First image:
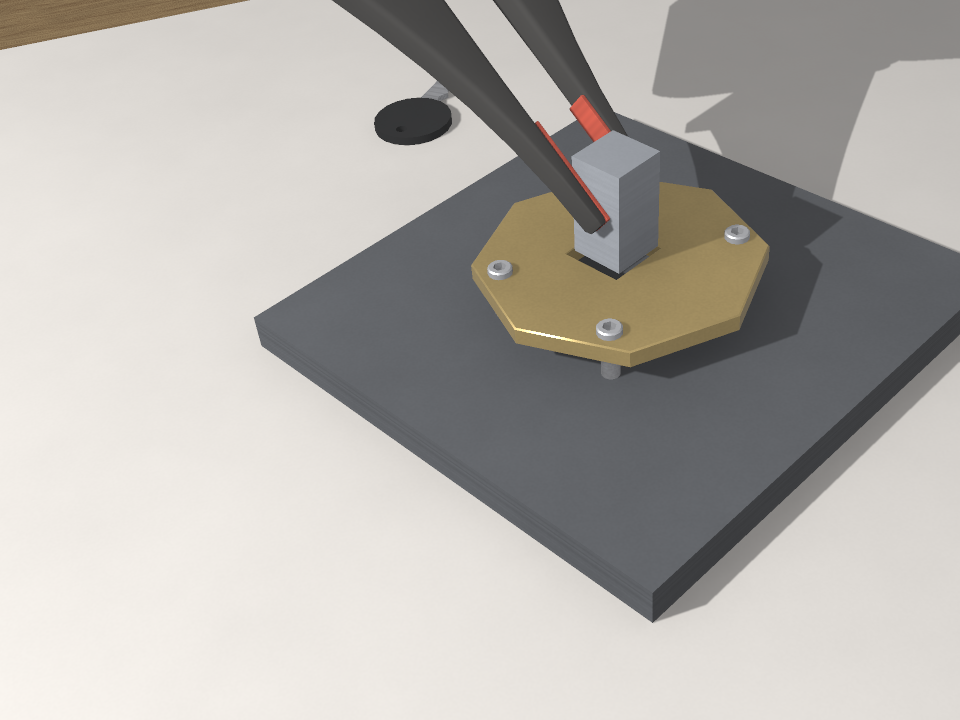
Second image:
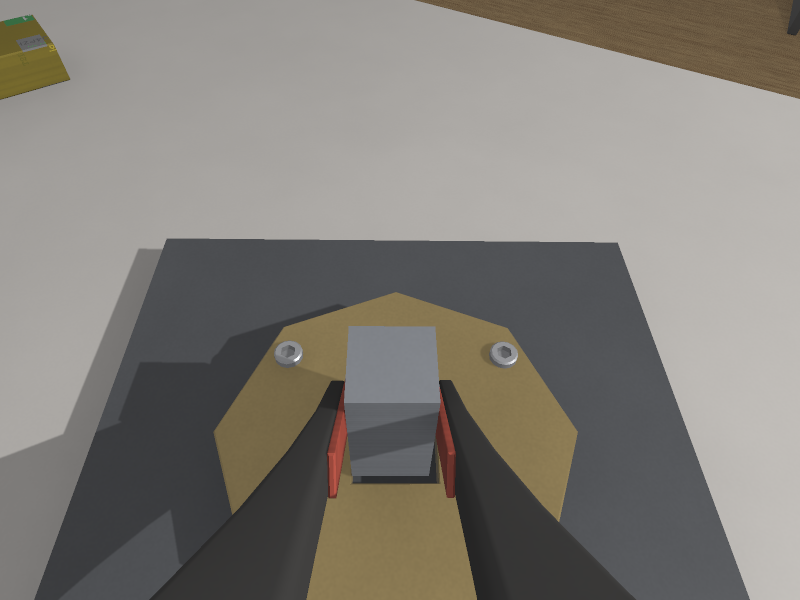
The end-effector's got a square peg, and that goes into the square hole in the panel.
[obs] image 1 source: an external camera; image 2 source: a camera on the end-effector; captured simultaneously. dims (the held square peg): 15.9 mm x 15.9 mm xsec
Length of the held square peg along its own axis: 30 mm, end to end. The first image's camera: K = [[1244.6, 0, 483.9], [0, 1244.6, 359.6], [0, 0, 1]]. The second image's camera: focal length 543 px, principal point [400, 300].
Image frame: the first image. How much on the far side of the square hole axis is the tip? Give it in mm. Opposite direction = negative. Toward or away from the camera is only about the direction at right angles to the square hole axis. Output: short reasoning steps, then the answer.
The first image: tip at [616, 248], square hole at [613, 250]
The second image: tip at [390, 440], square hole at [395, 441]
Let g be the gap along the axis, d the offset away from the first image's camera, and s the offset to the right in the first image
s ≈ 0.8 mm
In the first image it looks 0.6 mm out along the axis: 0.8 g + 0.59 d = 0.6
In the second image it looks 0.3 mm out along the axis: 0.41 g - 0.64 d + 0.65 s = 0.3
Solving: g = 0.3 mm, d = 0.6 mm
So: 0.6

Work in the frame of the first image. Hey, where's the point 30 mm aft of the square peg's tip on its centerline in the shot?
[615, 153]

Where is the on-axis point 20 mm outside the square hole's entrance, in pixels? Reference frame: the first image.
[611, 188]

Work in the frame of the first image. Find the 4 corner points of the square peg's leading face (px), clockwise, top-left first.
[574, 250], [613, 223], [658, 245], [619, 273]

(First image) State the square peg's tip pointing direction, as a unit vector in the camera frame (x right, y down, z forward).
[0.08, 0.74, 0.67]

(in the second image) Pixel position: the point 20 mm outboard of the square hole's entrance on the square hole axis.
[396, 396]

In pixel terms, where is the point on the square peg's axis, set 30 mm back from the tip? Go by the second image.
[392, 362]

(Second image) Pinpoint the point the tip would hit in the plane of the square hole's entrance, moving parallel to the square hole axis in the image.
[390, 440]

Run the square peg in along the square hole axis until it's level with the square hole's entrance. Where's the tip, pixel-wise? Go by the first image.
[616, 249]

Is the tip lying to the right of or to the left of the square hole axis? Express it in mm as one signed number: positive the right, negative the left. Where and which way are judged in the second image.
-1.0

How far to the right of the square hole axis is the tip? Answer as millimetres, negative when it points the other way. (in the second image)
-1.0
